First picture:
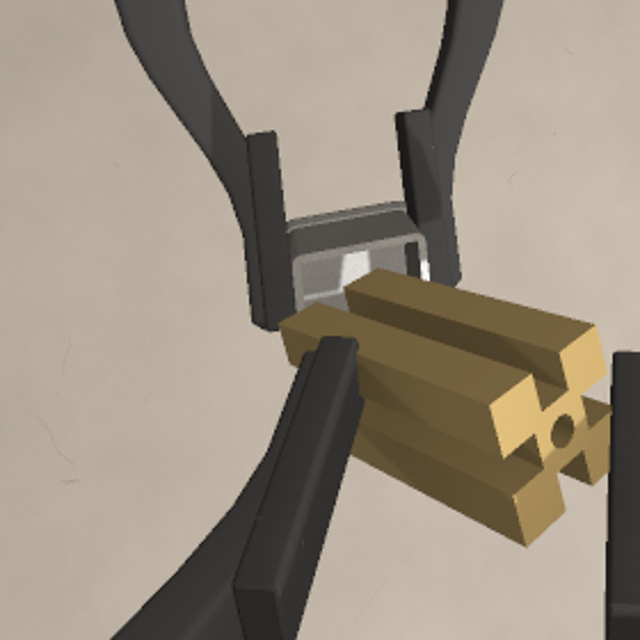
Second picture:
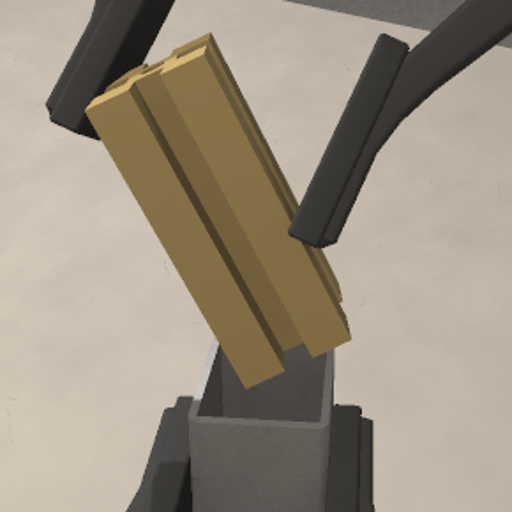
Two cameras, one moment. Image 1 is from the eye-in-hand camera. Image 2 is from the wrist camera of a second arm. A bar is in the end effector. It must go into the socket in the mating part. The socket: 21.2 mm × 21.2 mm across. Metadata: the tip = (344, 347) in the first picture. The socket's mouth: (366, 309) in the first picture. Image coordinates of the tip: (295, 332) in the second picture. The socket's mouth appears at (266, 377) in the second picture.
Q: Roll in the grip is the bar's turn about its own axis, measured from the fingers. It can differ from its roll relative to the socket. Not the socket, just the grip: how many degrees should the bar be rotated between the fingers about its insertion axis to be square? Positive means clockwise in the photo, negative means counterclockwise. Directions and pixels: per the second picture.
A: 22°

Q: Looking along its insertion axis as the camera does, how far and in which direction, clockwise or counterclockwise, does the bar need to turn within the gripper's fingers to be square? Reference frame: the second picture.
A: It needs to turn 22° clockwise in the fingers.

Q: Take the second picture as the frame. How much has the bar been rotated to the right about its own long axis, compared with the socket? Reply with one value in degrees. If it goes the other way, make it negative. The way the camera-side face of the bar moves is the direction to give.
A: 10

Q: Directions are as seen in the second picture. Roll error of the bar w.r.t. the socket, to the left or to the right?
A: right

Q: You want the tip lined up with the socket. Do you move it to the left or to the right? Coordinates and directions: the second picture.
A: left

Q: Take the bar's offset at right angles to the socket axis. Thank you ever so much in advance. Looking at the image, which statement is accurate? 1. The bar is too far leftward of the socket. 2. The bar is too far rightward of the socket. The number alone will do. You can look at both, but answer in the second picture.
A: 2

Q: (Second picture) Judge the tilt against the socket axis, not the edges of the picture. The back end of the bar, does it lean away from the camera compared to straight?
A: Yes

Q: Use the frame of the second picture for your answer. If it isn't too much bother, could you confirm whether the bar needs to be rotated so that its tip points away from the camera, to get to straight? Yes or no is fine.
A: Yes

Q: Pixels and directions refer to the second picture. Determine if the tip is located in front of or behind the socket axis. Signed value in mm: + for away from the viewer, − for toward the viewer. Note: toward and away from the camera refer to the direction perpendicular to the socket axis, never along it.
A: 2.6

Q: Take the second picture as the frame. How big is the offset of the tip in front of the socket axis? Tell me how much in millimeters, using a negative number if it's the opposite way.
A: -2.6

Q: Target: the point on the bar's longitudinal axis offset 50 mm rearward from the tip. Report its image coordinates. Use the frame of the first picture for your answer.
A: (538, 421)

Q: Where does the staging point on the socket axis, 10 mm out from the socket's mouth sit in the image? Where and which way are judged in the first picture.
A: (373, 326)

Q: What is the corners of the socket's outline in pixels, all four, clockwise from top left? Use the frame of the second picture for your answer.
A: (220, 338), (327, 344), (320, 422), (196, 415)

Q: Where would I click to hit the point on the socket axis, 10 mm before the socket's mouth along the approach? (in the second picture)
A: (266, 330)

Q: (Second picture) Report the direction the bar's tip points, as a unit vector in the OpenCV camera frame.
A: [0.41, 0.87, 0.27]

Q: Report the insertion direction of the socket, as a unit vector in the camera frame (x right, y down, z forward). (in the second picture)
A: [-0.02, 0.95, 0.31]

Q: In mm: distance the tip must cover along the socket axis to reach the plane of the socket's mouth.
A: 7.7 mm

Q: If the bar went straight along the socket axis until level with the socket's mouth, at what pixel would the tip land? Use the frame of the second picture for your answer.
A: (295, 367)

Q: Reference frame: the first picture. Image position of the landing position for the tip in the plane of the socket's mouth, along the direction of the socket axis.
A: (340, 332)
